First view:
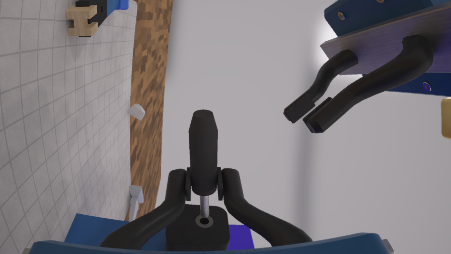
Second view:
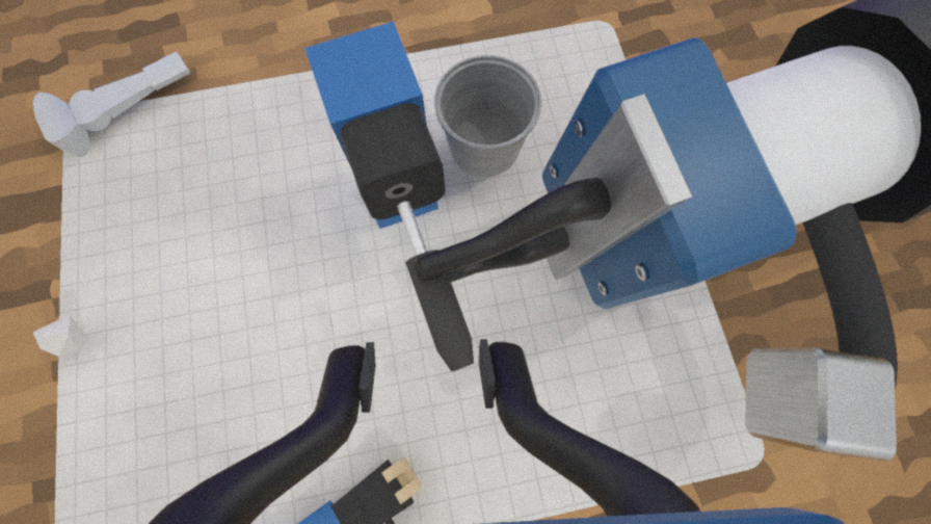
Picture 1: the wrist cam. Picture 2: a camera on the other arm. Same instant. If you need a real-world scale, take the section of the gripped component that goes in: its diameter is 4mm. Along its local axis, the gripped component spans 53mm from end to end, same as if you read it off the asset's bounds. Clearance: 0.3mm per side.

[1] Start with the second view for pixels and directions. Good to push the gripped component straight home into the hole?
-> No. Swing the gripped component's rear end 7° closer to the camera, pivoting on its tip. Then slide it straight in.
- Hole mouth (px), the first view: (204, 221)
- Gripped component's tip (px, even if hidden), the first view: (204, 215)
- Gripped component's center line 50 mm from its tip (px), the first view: (203, 121)
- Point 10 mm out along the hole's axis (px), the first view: (206, 207)
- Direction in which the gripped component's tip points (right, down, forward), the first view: [-0.03, 0.88, 0.47]
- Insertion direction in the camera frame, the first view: [-0.14, 0.88, 0.46]
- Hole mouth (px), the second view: (399, 190)
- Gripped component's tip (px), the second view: (402, 202)
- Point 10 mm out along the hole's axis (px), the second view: (409, 219)
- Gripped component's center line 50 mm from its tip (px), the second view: (459, 357)
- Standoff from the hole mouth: 4 mm
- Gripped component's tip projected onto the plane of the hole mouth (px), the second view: (398, 191)
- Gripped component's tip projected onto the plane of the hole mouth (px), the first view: (204, 220)

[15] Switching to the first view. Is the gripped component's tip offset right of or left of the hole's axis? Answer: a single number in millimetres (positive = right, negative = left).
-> 0

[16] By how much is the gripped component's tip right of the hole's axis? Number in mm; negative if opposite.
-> 0

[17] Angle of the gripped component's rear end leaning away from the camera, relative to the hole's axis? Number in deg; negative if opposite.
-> -1

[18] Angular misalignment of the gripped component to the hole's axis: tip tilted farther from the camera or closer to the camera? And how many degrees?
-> Farther, 1°
